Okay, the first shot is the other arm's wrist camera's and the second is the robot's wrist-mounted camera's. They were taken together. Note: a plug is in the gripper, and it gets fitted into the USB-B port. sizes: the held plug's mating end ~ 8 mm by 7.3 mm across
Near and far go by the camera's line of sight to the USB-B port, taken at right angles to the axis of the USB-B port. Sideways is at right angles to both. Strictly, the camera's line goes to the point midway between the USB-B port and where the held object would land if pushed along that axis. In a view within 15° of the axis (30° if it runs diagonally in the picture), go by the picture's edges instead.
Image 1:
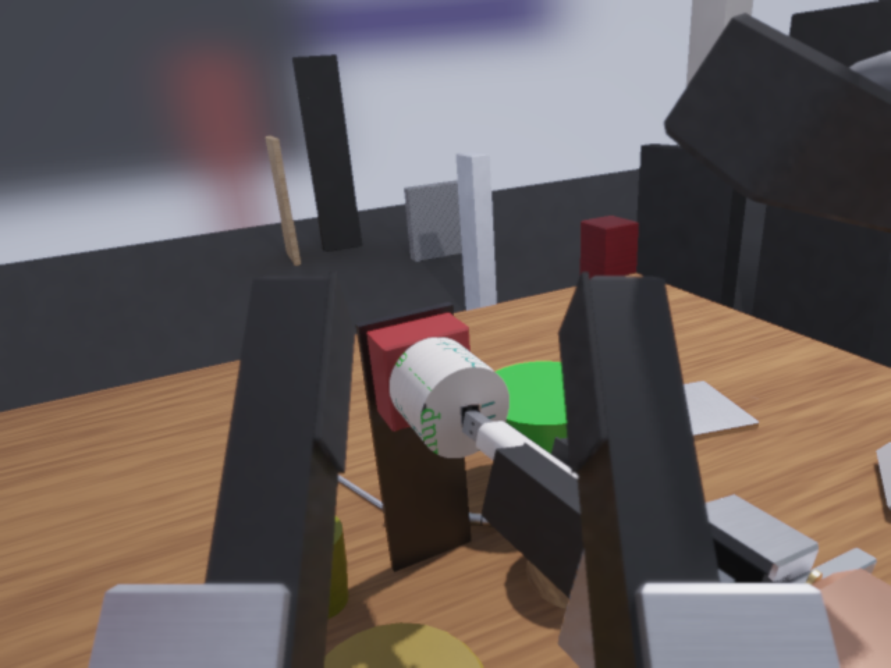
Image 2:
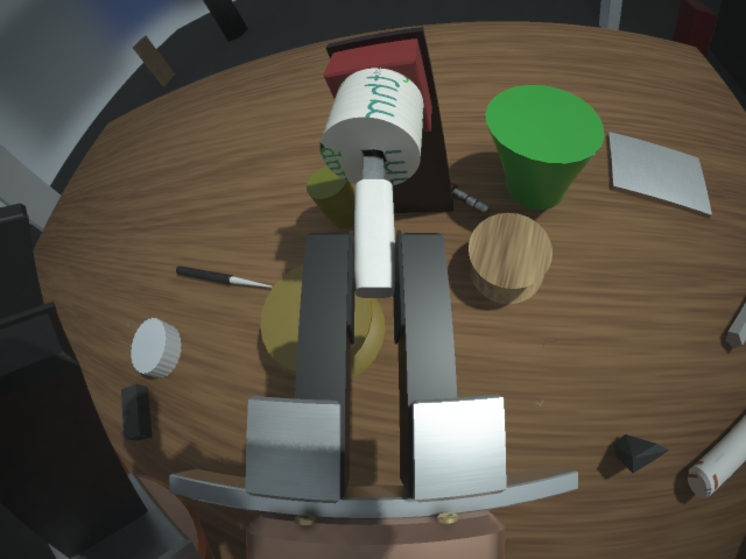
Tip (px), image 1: (471, 420)
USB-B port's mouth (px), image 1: (470, 414)
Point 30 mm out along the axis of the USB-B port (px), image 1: (511, 453)
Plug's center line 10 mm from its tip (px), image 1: (486, 432)
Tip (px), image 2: (373, 163)
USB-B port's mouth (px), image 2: (375, 157)
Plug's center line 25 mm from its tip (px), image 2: (374, 218)
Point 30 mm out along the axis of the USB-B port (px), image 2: (363, 223)
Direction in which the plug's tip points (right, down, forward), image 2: [0.00, -0.90, 0.43]
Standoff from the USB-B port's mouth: 1.6 mm
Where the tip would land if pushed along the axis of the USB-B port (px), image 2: (373, 160)
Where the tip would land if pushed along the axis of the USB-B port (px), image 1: (469, 418)
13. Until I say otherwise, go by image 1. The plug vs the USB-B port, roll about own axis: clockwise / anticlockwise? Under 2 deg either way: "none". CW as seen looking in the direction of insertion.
Clockwise
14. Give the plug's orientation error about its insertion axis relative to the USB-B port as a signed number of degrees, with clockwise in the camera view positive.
16°
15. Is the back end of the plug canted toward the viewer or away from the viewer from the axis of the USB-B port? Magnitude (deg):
6 deg away
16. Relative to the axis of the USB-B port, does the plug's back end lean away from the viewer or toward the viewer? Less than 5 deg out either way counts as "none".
Away
